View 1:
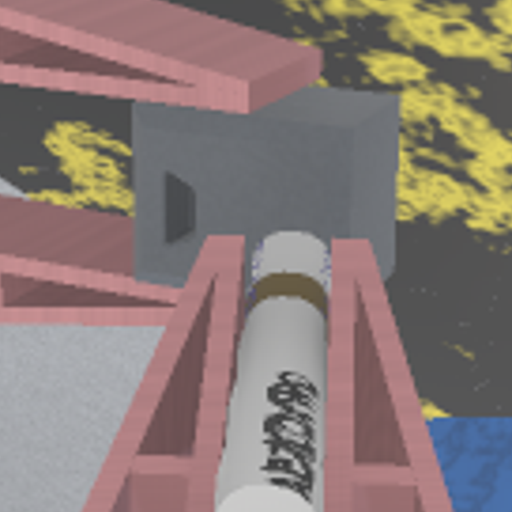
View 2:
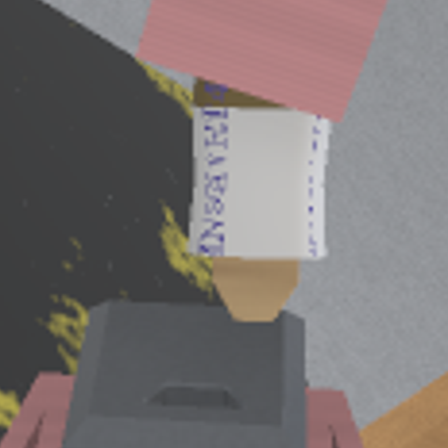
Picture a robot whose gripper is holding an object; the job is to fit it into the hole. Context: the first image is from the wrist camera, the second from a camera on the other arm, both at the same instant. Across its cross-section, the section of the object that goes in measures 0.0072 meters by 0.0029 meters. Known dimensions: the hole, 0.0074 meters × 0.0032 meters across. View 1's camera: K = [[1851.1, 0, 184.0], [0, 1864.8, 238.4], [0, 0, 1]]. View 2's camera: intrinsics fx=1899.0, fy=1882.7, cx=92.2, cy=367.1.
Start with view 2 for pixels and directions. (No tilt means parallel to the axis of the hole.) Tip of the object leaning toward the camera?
Yes
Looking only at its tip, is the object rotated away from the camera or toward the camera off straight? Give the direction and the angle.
Toward the camera, 20°
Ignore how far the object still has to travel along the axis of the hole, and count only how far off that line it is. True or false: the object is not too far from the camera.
False
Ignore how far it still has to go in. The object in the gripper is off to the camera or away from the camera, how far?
Away from the camera, 12.2 mm.
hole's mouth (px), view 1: (179, 211)
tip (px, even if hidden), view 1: (293, 271)
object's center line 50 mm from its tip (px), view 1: (271, 493)
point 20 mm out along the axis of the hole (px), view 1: (84, 272)
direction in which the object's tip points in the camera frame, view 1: [0.09, -0.29, 0.95]
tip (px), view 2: (253, 320)
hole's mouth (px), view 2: (195, 394)
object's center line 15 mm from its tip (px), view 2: (260, 139)
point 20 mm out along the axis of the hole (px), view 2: (205, 158)
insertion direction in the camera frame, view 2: [-0.01, 0.87, 0.49]
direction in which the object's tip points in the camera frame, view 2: [-0.02, 0.99, 0.17]
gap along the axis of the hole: 0.4 mm
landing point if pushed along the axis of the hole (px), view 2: (253, 324)
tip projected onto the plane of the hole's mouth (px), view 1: (294, 270)
